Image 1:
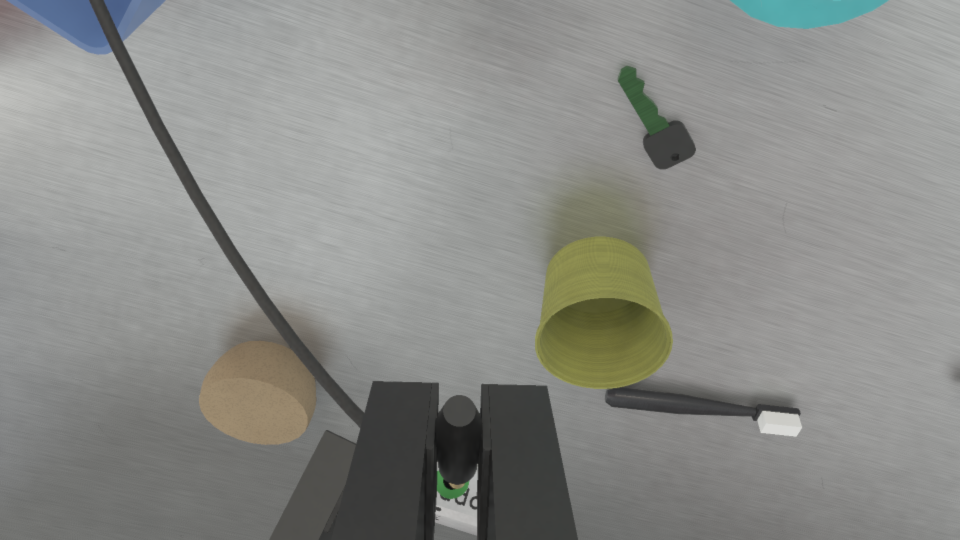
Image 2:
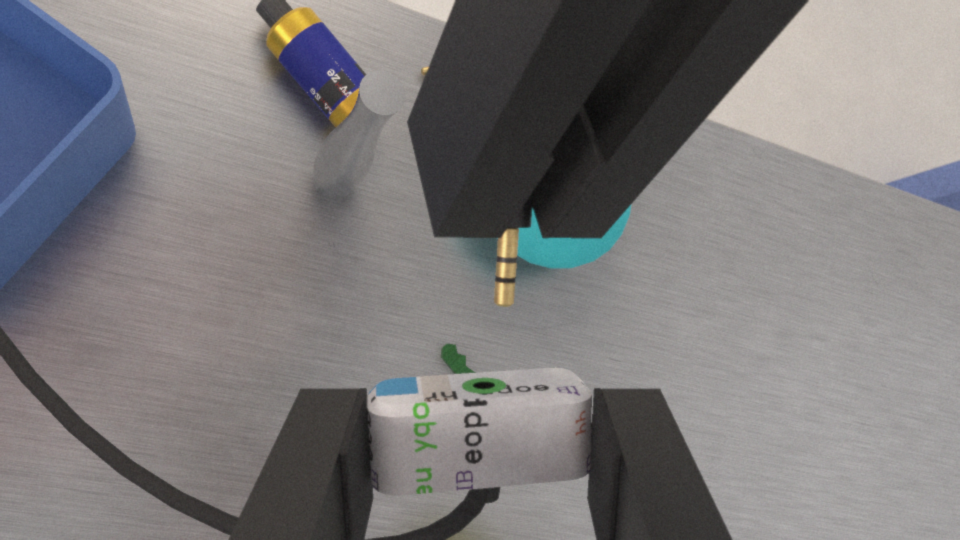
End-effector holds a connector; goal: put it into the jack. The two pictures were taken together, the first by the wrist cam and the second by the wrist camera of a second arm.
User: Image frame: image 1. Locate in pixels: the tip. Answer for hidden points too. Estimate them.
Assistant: [457, 480]

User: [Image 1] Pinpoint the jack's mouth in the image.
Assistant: [451, 480]

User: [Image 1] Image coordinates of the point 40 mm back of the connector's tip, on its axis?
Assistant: [458, 425]

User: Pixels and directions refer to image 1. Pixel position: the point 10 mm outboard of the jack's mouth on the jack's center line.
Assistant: [447, 470]

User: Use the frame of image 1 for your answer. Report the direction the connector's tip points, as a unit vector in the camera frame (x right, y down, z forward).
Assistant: [-0.03, 0.48, 0.88]

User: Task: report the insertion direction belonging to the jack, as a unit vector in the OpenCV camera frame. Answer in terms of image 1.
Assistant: [0.05, 0.48, 0.87]

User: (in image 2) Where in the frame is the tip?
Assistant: [503, 305]

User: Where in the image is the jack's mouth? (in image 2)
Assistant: [483, 385]

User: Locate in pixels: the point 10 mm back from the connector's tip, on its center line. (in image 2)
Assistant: [507, 248]

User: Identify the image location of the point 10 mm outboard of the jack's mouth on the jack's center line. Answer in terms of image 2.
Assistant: [482, 332]

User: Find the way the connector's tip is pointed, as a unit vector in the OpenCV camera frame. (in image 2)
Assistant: [-0.06, 0.98, 0.16]

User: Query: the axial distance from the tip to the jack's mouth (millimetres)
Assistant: 15.4 mm

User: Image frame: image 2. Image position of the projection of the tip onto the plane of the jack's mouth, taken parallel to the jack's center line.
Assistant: [504, 389]

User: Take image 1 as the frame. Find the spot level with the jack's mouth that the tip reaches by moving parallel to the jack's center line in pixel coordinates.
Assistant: [462, 496]

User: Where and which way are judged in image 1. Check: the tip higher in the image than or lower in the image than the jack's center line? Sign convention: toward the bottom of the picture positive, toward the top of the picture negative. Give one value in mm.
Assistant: 3.5

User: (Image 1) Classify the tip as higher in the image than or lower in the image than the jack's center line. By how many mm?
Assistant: lower, 3.5 mm

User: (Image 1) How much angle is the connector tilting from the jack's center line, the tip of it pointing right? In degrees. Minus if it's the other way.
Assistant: -5

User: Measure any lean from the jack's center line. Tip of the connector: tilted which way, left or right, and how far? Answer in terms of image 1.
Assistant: 5° to the left

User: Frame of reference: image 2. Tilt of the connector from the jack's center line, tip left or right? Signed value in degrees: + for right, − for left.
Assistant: -5

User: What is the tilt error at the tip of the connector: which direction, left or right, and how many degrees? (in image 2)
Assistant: Left, 5°
